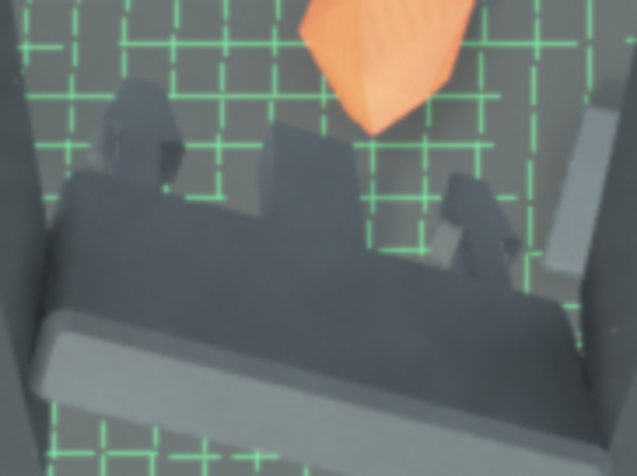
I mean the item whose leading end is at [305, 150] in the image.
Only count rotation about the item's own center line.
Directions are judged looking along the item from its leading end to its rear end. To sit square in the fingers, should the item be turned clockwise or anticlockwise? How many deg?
18° clockwise

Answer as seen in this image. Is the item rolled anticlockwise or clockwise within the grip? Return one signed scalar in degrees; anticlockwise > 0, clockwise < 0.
-18
